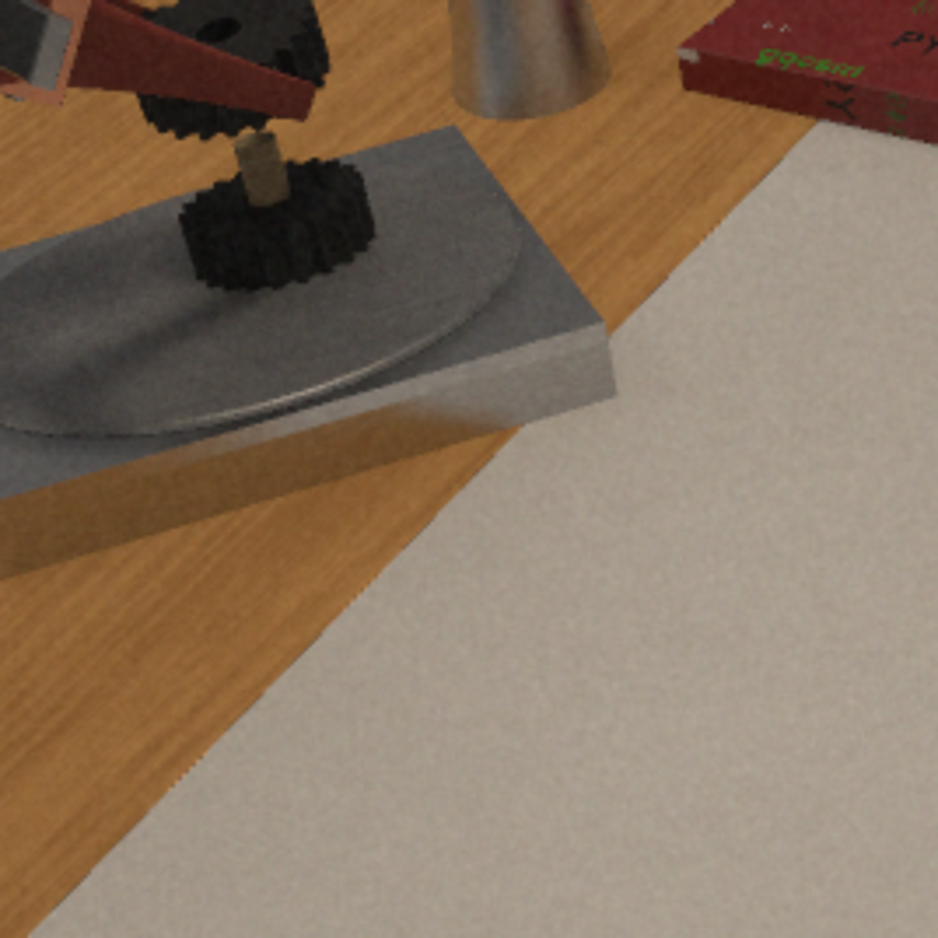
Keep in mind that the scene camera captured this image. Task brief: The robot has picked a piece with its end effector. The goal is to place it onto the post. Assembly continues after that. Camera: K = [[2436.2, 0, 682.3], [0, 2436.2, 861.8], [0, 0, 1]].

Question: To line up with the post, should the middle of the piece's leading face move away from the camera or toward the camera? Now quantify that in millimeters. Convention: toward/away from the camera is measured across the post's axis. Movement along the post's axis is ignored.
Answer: Unclear from this view: probably between 5.0 mm toward and 6.0 mm away. I'd look again from closer, or from another side.
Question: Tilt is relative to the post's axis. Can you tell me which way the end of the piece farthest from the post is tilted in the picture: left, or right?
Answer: Left
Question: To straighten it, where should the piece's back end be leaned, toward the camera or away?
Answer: It should be leaned away from the camera.
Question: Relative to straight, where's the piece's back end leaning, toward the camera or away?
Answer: It's leaning toward the camera.
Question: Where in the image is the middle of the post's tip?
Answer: (254, 139)
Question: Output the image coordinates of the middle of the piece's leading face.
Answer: (236, 85)
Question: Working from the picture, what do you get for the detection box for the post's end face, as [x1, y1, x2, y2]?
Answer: [232, 130, 275, 148]
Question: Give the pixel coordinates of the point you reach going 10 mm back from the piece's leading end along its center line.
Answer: (223, 46)
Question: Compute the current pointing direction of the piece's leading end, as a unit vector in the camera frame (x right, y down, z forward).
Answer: [0.17, 0.65, 0.74]
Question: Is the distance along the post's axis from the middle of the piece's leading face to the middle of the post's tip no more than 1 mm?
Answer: no
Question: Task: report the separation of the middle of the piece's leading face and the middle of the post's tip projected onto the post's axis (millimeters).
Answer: 13.7
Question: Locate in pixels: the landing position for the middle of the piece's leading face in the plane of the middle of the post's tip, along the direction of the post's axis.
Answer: (252, 142)
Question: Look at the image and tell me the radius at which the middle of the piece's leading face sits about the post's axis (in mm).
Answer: 1.9
